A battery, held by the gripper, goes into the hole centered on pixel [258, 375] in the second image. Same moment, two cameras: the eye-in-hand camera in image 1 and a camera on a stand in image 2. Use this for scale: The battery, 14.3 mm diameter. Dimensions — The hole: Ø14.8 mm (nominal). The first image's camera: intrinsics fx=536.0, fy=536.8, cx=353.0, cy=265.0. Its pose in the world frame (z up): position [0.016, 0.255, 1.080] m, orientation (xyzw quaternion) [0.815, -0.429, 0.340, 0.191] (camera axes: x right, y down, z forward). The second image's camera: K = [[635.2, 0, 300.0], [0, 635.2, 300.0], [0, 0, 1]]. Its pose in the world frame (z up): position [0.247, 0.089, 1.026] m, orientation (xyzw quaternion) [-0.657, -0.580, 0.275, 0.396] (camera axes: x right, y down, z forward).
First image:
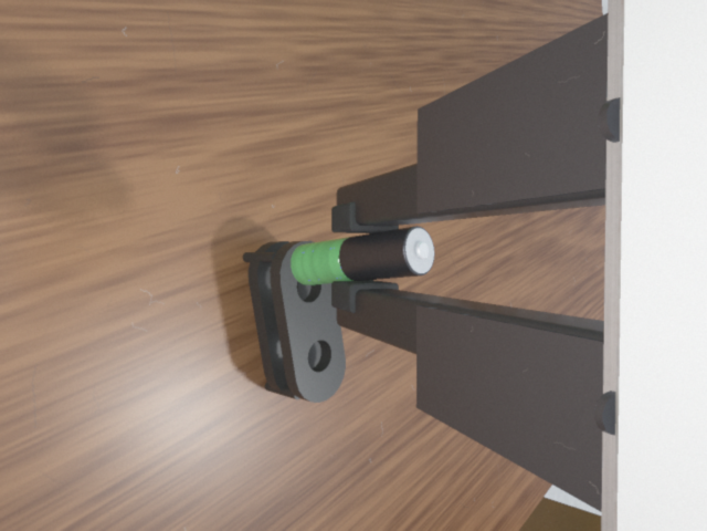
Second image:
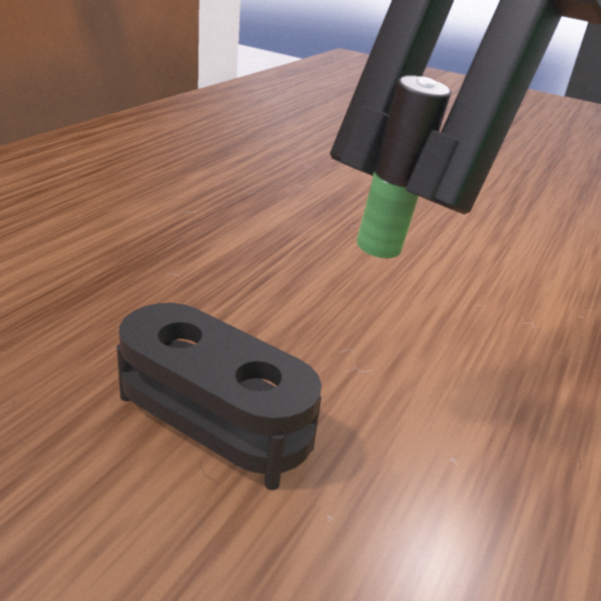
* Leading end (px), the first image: (306, 264)
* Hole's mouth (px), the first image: (309, 286)
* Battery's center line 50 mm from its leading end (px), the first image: (420, 250)
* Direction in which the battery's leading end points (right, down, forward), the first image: [-0.71, 0.08, 0.70]
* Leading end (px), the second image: (378, 246)
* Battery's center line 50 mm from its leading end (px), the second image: (425, 85)
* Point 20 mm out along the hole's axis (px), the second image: (263, 323)
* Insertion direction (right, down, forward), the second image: [-0.10, 0.84, 0.54]
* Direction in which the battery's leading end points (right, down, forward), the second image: [-0.17, 0.79, 0.59]
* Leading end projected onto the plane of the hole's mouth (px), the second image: (359, 349)
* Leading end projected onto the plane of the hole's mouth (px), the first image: (241, 262)
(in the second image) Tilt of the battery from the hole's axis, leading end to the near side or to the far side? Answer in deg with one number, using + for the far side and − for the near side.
3
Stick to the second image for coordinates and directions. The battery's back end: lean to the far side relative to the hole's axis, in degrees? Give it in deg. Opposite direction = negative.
-3
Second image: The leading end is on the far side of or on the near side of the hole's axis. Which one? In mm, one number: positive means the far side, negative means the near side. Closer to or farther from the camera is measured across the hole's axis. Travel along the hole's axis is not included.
21.1
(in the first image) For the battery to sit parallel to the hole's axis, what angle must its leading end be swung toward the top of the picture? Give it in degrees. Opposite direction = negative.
6
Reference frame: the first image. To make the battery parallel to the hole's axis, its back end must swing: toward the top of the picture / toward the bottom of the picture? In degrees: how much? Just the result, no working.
Down, 6°
